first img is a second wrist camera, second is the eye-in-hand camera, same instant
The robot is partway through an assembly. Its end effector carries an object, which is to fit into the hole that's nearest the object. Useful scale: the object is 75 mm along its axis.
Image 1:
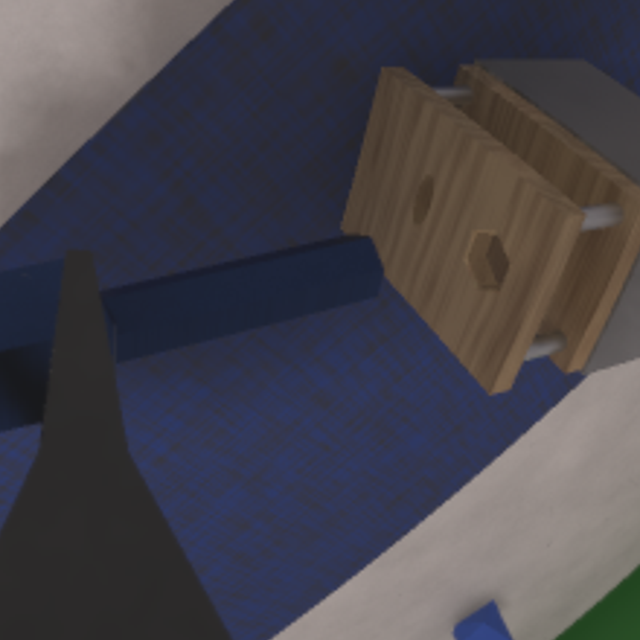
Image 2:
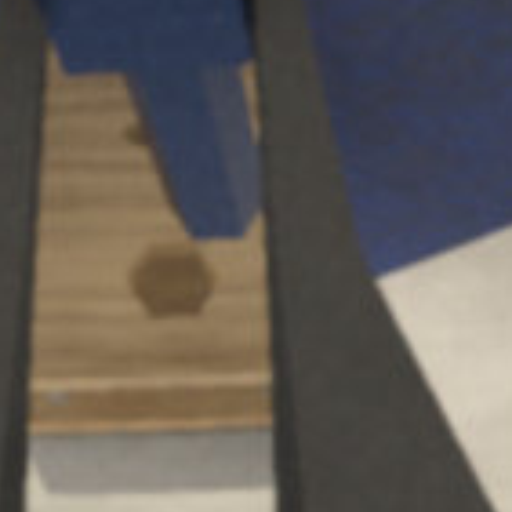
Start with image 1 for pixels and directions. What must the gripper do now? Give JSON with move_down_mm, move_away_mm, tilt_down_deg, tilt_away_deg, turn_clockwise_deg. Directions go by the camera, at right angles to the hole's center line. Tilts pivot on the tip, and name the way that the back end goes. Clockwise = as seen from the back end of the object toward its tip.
{"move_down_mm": 3.1, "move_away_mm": 6.4, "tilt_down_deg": -4, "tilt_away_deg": -4, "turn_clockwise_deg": -1}
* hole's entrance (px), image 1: [486, 261]
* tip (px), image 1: [365, 264]
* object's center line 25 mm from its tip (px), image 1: [245, 294]
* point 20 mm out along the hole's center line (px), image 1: [413, 273]
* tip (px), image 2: [217, 199]
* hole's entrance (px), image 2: [172, 277]
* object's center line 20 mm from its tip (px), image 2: [198, 132]
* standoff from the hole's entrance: 35.8 mm
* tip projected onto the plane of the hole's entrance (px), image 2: [218, 293]
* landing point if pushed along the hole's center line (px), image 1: [504, 242]
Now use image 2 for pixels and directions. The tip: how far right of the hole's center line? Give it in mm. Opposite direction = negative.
+6.5
